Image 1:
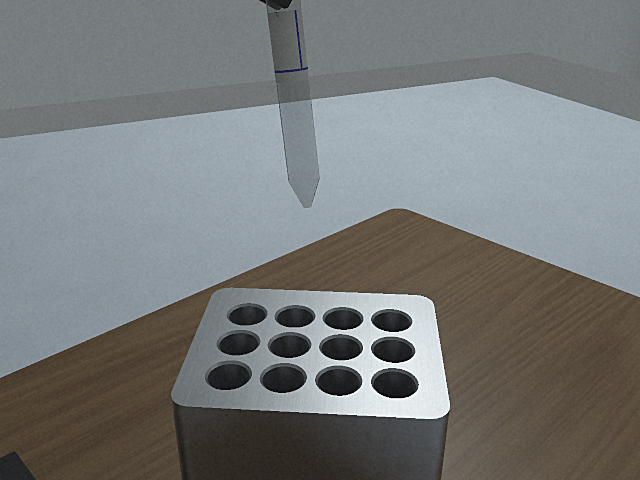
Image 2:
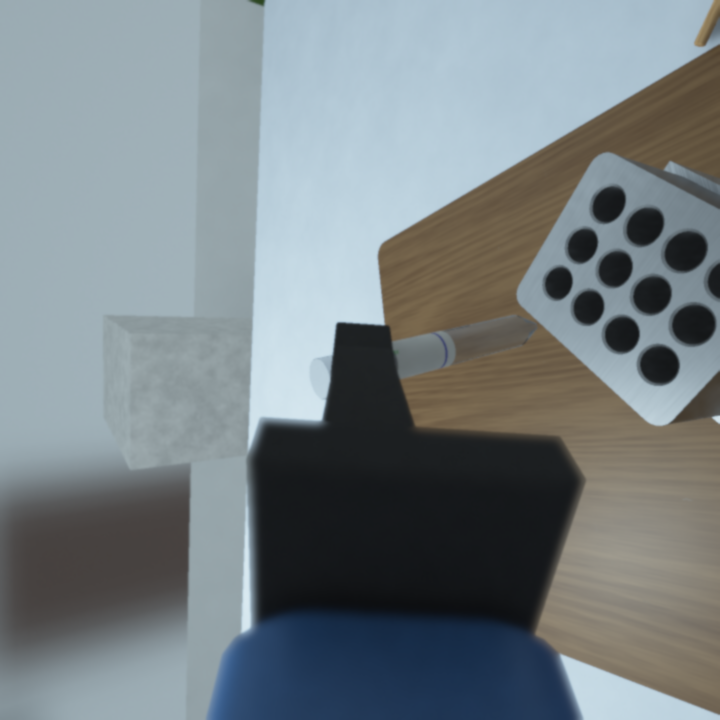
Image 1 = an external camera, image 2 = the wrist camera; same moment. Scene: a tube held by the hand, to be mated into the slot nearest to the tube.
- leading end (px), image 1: (307, 206)
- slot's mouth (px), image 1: (294, 316)
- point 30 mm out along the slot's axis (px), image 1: (293, 253)
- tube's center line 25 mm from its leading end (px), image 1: (299, 143)
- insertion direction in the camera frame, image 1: [0.00, 0.89, 0.45]
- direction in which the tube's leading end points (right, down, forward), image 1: [0.11, 0.94, 0.33]
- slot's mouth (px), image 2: (620, 334)
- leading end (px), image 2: (534, 326)
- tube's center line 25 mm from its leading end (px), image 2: (489, 337)
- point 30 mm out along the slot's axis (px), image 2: (577, 334)
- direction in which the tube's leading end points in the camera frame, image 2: [0.82, -0.19, 0.54]
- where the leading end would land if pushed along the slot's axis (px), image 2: (610, 327)
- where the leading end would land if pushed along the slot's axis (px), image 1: (307, 315)

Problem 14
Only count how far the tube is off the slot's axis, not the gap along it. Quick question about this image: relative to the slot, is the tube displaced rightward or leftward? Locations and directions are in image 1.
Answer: It's displaced rightward.

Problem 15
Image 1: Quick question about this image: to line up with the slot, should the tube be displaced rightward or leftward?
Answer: It should be displaced leftward.

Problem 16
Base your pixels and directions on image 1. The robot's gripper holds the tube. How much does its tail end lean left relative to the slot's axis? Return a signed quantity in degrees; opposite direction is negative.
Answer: +6

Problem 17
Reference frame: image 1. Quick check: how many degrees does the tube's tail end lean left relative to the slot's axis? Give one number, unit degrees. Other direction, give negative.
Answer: +6

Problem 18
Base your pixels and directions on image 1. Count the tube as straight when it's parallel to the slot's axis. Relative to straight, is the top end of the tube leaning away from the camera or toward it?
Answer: It leans 8 degrees away from the camera.

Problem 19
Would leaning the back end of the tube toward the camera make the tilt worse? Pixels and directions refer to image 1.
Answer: No
